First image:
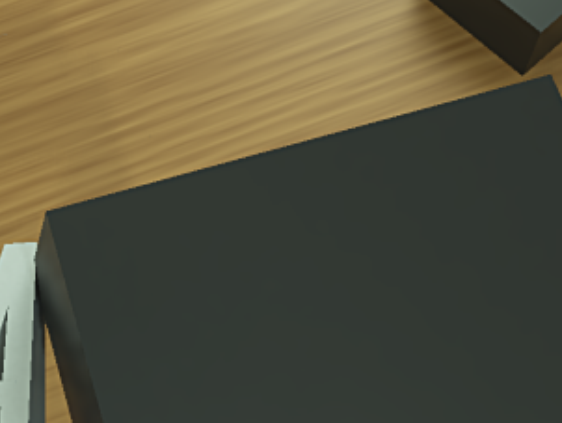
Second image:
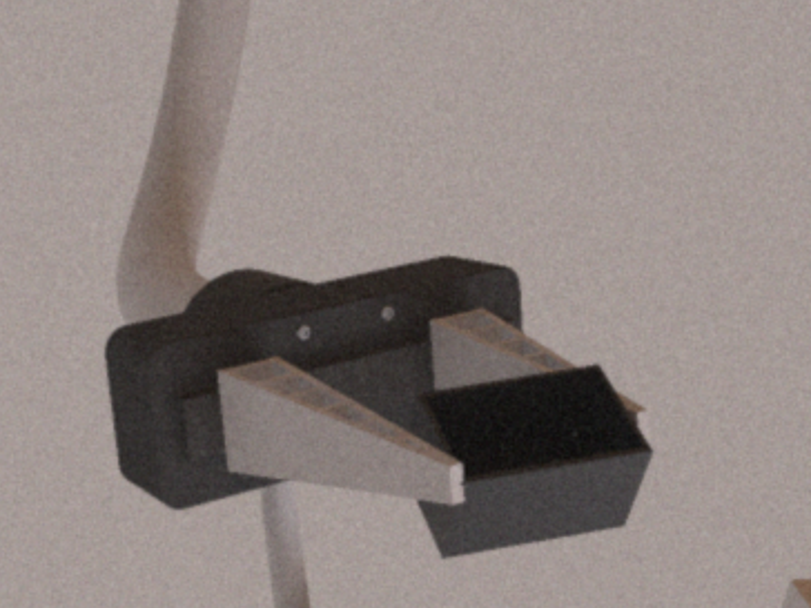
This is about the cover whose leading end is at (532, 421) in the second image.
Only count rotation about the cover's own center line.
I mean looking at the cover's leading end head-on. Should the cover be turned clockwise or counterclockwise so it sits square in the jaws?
counterclockwise

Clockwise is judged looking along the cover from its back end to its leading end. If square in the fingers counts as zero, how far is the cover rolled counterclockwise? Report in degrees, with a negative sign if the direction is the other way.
13

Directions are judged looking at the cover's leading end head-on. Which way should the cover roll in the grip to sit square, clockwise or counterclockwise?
counterclockwise

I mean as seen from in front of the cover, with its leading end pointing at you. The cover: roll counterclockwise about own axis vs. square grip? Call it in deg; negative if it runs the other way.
-13
